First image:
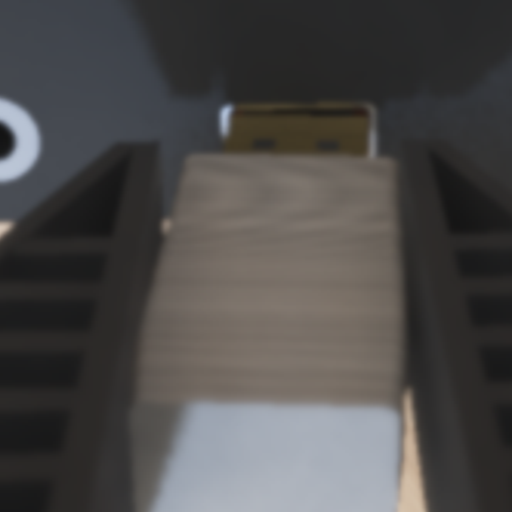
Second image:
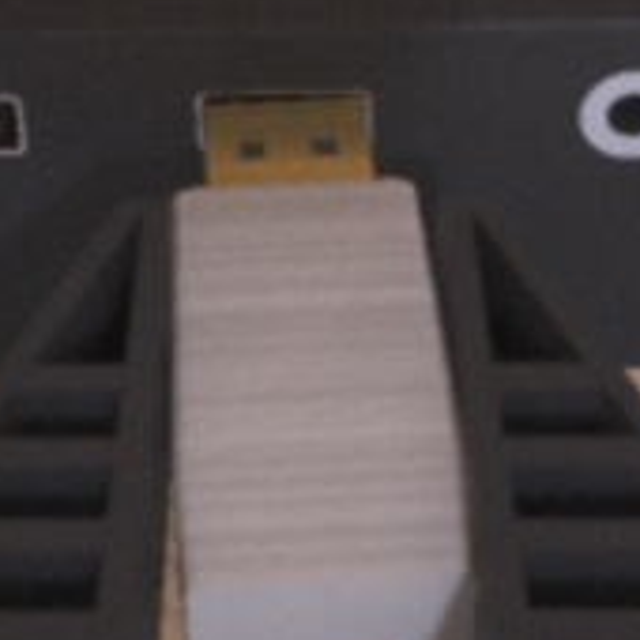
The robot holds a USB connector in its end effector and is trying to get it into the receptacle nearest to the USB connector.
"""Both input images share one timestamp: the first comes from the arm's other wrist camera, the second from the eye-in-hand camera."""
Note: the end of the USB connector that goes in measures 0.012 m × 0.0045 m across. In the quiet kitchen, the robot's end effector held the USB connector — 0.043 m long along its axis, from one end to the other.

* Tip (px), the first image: (299, 138)
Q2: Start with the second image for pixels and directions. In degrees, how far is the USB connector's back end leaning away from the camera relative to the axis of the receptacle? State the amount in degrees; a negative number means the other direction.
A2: 0
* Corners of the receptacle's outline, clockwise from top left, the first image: (226, 109), (371, 106), (370, 158), (228, 161)
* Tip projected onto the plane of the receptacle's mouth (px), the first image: (299, 135)
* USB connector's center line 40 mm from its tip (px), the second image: (327, 593)
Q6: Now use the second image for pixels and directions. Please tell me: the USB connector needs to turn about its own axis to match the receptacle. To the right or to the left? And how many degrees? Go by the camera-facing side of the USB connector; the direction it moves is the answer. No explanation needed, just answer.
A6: Left, 1 degree
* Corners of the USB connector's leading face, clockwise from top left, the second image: (204, 103), (362, 95), (362, 143), (206, 150)
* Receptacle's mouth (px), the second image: (283, 120)
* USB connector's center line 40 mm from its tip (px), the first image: (267, 438)
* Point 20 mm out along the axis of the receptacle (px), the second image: (282, 317)
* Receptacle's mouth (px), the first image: (299, 134)
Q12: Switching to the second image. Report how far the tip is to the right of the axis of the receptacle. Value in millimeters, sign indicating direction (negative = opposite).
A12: 0
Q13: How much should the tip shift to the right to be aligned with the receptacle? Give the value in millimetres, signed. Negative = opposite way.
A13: 0
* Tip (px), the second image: (283, 123)
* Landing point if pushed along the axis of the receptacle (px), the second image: (283, 118)
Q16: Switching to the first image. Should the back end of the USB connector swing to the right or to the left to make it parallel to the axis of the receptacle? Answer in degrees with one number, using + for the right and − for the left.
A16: +4
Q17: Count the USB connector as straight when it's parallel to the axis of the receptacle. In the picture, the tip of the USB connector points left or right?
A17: right
